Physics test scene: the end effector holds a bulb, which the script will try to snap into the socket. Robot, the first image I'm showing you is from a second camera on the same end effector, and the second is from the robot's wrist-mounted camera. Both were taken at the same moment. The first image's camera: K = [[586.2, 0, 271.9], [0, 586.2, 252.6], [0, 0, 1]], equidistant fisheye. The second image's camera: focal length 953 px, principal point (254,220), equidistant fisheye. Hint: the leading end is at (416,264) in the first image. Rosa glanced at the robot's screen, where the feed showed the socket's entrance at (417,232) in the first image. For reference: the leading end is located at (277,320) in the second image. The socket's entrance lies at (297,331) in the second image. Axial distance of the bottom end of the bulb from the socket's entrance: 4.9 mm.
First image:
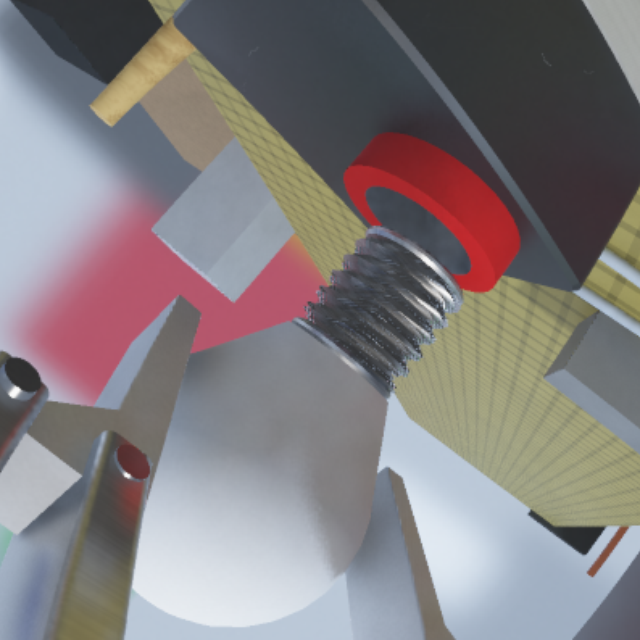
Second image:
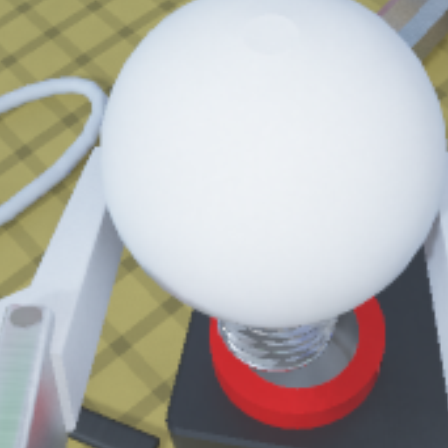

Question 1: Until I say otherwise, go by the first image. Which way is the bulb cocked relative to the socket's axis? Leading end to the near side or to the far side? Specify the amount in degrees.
0°
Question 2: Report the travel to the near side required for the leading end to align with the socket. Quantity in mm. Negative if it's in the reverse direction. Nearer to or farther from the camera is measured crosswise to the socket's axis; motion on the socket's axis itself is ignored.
+1.9
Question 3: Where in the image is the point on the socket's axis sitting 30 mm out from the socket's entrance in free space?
(325,345)
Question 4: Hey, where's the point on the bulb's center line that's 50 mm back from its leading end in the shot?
(259,454)
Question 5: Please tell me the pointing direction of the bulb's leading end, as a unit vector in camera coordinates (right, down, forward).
[0.65, -0.75, 0.14]
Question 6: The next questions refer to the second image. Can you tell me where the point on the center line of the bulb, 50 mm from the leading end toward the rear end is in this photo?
(274,186)
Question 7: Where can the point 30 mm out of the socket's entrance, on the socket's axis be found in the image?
(298,262)
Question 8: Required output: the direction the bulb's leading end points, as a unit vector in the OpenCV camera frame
[0.03, 0.55, 0.84]
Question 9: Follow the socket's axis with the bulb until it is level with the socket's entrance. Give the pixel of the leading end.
(277,330)
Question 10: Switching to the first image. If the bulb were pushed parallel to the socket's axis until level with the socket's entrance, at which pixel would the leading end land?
(430,246)
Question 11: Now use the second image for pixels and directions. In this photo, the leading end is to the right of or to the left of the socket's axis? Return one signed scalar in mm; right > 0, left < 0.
-4.5
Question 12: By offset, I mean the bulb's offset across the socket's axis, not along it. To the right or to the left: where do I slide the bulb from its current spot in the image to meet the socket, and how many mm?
To the right, 4.5 mm
